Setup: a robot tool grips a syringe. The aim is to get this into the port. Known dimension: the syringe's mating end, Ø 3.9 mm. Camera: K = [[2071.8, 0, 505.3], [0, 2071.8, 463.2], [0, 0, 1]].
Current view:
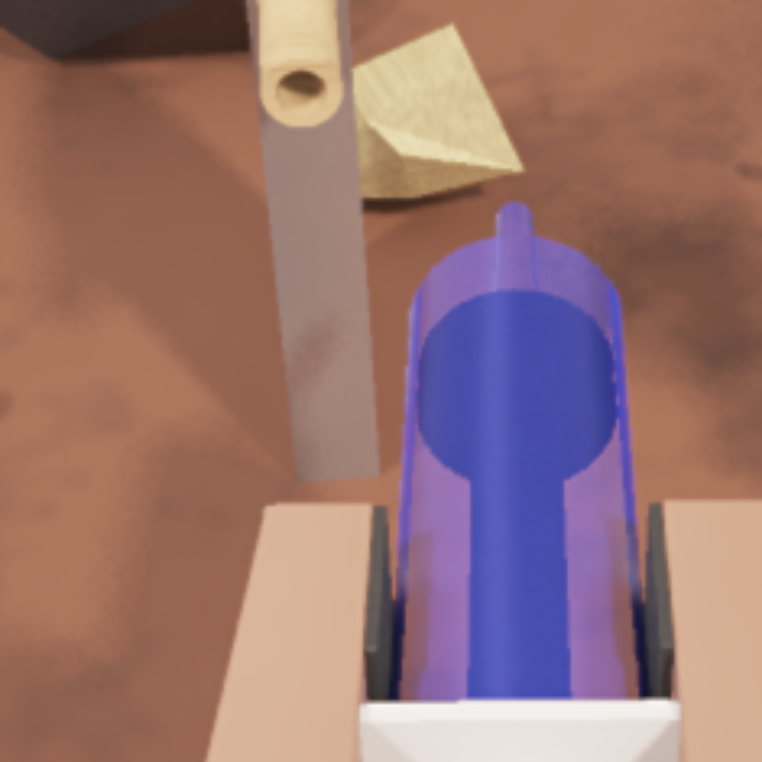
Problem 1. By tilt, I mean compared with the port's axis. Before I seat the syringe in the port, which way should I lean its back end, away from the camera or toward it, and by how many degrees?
Away from the camera, by 3 degrees.
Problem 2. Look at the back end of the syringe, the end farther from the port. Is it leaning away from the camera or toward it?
Toward it
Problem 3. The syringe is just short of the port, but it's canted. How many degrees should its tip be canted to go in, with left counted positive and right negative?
+6°
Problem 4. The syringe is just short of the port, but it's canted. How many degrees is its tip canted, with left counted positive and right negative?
-6°
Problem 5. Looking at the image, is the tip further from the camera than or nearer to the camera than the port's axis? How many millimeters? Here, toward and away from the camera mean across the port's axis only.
Further, 9 mm
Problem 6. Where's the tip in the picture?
(514, 217)
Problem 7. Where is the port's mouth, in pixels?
(301, 92)
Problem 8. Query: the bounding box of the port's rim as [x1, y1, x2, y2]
[275, 70, 327, 115]
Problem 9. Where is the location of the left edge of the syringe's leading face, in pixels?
(498, 218)
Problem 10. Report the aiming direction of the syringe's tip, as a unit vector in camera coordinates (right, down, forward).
[0.00, -0.64, 0.77]
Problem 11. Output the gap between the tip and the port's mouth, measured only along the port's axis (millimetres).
11 mm
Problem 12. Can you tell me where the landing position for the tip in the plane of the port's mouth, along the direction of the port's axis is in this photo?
(502, 148)
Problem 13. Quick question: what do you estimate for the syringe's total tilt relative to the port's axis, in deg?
6°
